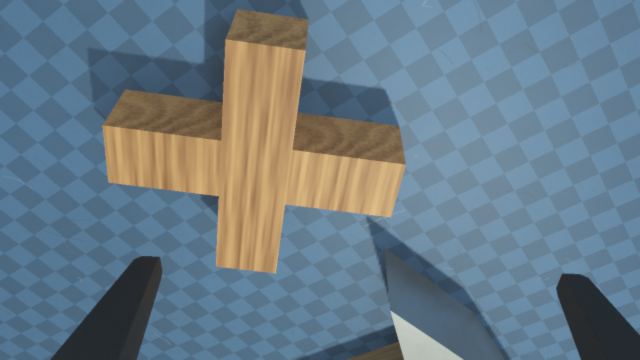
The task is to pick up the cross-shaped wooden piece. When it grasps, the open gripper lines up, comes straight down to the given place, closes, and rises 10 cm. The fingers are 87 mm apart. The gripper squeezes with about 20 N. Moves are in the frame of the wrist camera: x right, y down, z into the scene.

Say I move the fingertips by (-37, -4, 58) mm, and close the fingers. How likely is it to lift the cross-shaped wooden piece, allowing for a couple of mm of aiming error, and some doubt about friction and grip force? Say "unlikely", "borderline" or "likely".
borderline

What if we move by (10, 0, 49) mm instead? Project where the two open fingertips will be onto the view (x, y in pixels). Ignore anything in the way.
(239, 240) and (524, 252)

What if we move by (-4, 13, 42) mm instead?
(188, 288) and (484, 300)
